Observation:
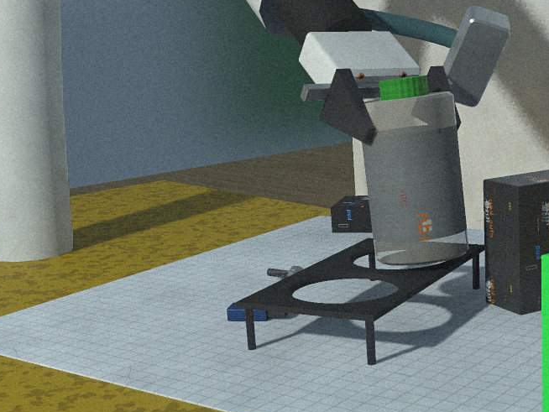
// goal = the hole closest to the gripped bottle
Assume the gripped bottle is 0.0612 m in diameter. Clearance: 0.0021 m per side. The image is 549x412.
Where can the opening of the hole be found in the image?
[400, 256]

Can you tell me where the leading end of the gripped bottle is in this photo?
[422, 256]

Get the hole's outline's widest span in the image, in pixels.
96

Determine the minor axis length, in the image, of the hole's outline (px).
23

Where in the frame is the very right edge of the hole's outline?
[449, 254]

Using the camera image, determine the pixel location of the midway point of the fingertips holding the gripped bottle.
[413, 132]

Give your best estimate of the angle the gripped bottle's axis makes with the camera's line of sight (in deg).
79

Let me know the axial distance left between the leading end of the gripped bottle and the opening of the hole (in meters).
0.0046

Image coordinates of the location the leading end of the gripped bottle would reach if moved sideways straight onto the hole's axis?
[400, 249]

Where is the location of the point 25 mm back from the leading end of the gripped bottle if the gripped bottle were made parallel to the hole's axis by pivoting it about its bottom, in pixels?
[420, 218]

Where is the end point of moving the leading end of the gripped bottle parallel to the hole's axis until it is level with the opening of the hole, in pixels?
[422, 262]

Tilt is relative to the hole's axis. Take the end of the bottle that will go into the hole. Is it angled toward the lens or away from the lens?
Toward the lens

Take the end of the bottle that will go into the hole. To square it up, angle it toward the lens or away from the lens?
Away from the lens

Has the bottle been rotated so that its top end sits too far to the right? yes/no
no

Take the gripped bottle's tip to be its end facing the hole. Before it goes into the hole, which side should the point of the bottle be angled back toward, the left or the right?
It should be angled back toward the left.

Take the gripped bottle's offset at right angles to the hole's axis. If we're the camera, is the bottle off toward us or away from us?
toward us

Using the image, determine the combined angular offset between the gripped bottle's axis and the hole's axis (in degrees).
5
